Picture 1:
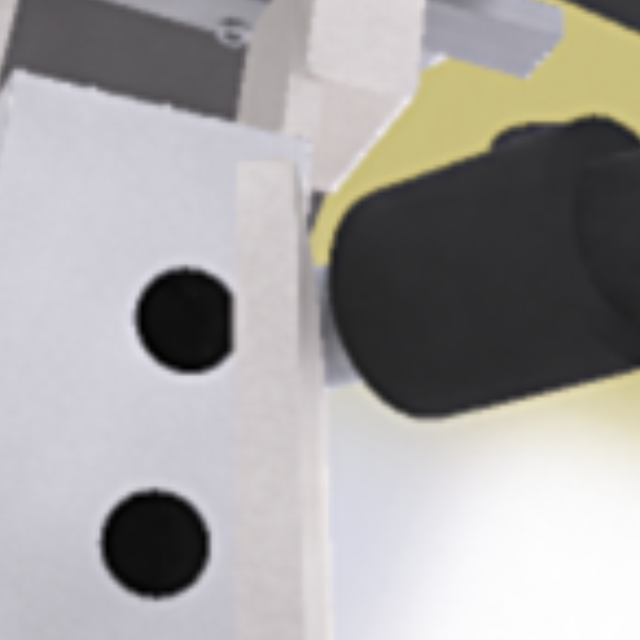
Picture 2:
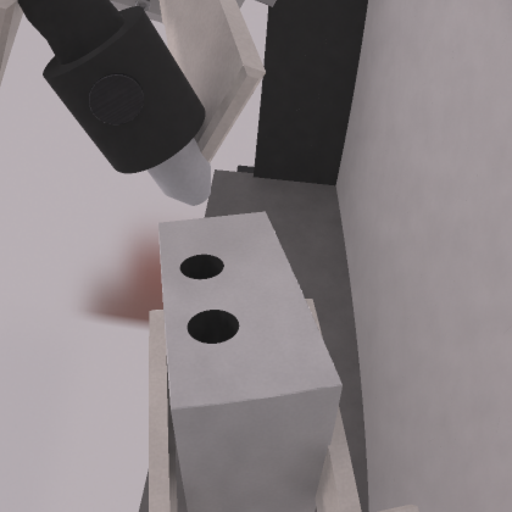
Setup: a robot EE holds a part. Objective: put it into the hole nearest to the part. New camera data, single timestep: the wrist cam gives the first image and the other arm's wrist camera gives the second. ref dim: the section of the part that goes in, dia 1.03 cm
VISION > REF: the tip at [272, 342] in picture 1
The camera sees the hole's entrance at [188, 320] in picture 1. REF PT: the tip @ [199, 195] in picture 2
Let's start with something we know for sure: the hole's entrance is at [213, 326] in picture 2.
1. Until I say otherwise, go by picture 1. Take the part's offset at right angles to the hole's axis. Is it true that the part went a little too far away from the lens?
No
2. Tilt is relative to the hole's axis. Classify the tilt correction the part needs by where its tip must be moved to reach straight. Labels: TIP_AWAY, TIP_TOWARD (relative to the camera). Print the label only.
TIP_AWAY
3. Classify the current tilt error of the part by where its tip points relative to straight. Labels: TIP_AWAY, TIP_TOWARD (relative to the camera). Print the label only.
TIP_TOWARD
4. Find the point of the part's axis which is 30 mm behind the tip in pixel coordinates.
[554, 261]
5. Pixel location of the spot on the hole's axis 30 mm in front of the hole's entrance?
[280, 272]
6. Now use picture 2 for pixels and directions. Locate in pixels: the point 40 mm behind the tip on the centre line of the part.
[79, 22]
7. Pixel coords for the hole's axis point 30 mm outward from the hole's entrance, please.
[205, 200]
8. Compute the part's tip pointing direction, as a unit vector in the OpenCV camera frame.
[0.47, 0.67, 0.57]
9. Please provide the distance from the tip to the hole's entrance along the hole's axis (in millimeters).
28.1 mm
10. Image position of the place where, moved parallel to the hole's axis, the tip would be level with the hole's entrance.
[206, 309]
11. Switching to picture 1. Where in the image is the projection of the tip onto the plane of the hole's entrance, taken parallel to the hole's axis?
[186, 377]
